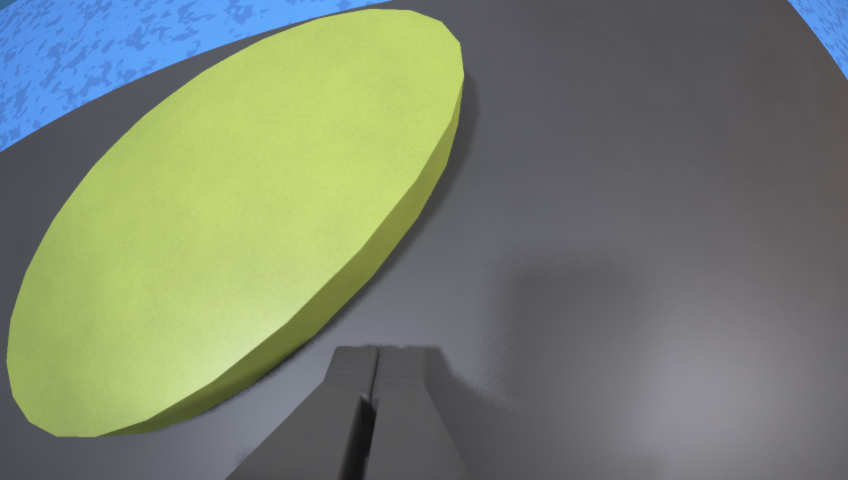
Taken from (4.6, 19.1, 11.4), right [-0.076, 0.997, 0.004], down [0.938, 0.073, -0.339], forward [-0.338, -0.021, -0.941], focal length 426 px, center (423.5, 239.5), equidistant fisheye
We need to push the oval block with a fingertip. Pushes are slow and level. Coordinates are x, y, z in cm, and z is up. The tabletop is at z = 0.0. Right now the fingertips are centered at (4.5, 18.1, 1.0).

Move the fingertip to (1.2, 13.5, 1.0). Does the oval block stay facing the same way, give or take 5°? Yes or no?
Yes
